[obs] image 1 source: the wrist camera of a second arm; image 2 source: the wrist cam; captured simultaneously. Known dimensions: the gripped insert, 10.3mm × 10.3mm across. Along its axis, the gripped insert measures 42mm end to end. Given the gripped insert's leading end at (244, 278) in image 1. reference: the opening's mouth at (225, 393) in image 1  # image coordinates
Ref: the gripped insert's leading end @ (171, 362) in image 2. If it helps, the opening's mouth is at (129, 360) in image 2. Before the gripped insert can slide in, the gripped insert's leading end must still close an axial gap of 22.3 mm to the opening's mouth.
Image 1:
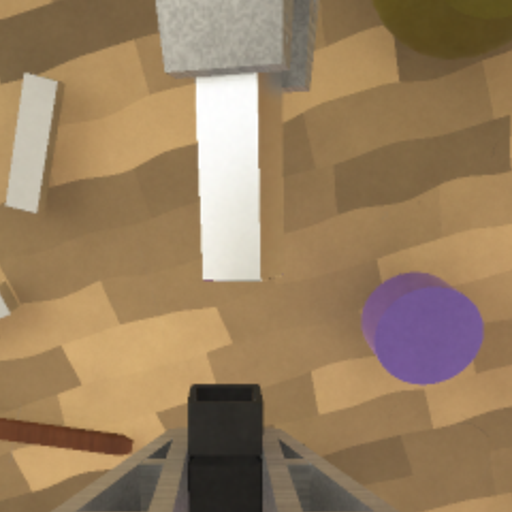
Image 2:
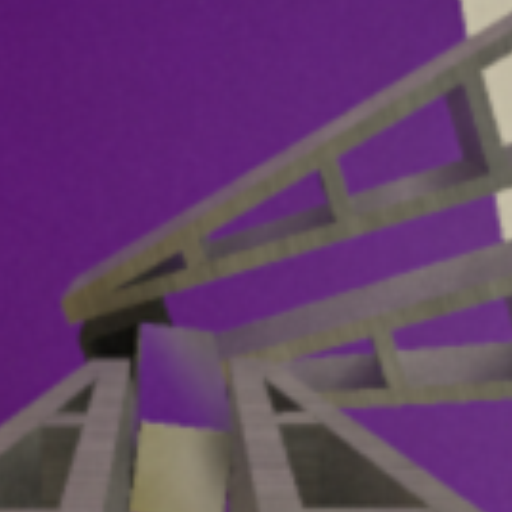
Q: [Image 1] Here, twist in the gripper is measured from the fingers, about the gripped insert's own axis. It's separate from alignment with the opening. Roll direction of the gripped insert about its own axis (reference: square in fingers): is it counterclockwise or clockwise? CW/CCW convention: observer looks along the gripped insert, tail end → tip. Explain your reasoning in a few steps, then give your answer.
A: Across its tip, its midline runs from (217, 277) to (273, 278)
Square in the fingers, that would run from (215, 277) to (274, 278)
So it's rolled about 8° clockwise
Final answer: Clockwise
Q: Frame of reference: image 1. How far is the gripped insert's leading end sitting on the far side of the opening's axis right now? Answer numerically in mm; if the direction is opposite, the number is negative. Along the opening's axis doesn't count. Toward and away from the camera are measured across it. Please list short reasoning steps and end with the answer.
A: Image 1: tip at (244, 278), opening at (225, 393)
Image 2: tip at (171, 362), opening at (129, 360)
Let g be the gap along the axis, d the offset away from image 1's camera, and s the offset to the right in image 1
s ≈ 3.4 mm
In image 1 it looks 19.3 mm out along the axis: 0.97 g + 0.26 d = 19.3
In image 2 it looks 6.0 mm across the axis (right is positive): -0.89 d - 0.45 s = 6.0
Solving: g = 22.2 mm, d = -8.5 mm
Final answer: -8.5
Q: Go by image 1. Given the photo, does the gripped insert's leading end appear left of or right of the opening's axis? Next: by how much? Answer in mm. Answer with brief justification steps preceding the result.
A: Tip at (244, 278), opening at (225, 393)
Gap along the axis ≈ 22.3 mm
Pushed straight in, it lands at (243, 405)
Its miss has a component of 18.7 px right
Scale that way ≈ 5.51 px/mm
Offset = 18.7 / 5.51 = 3.4 mm
Final answer: 3.4 mm right
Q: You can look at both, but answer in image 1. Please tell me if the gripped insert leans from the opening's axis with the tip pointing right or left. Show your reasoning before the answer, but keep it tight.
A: Tip at (244, 278)
30 mm back along its center line: (239, 89)
If it were straight, that would be at (245, 90)
The difference has a component of 5.8 px left
At about 6.28 px/mm, that's 5.8 / 6.28 = 0.9 mm
Its tail end leans asin(0.9 / 30) = 2° that way, so its tip points right
Final answer: Right
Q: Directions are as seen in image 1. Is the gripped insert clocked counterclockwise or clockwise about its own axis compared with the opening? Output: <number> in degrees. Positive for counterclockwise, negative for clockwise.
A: -26
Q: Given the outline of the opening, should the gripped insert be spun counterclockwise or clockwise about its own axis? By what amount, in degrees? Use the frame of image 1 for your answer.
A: 26 degrees counterclockwise
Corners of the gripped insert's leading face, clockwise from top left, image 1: (203, 280), (230, 274), (284, 275), (260, 282)
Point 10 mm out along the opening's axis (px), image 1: (225, 340)
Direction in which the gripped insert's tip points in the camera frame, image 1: [0.03, 0.98, 0.21]
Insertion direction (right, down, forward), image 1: [0.00, 0.98, 0.18]
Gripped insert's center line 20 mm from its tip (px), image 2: (175, 407)
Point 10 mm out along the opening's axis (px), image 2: (126, 377)
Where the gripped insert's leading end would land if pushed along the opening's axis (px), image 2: (172, 325)
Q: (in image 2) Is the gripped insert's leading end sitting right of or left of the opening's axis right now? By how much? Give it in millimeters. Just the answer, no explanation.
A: 7.0 mm right
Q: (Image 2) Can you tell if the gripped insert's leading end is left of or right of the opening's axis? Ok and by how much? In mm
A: 7.0 mm right
